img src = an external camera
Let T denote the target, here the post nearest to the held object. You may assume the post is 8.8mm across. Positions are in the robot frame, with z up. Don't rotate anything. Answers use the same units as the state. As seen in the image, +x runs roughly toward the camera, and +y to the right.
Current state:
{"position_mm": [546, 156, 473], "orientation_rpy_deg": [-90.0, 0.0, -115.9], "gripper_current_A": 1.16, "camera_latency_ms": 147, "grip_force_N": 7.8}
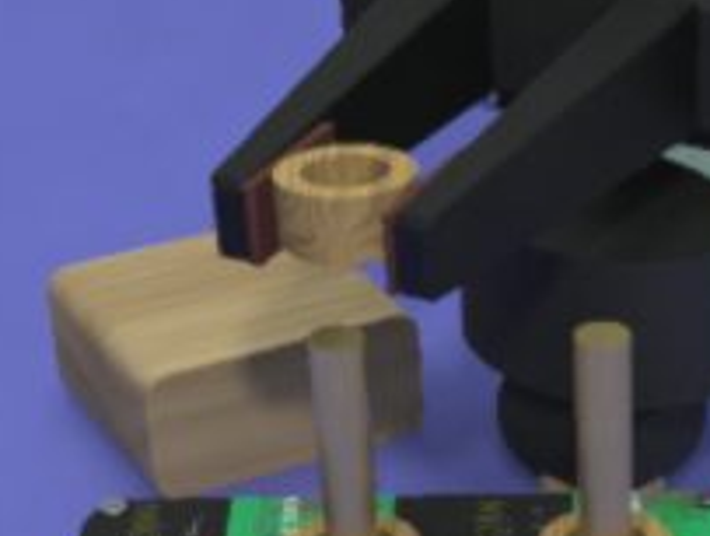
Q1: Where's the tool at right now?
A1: [546, 156, 473]

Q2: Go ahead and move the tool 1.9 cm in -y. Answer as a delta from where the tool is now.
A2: [0, -19, 0]

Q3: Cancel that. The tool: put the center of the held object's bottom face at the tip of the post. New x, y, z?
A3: [552, 153, 459]
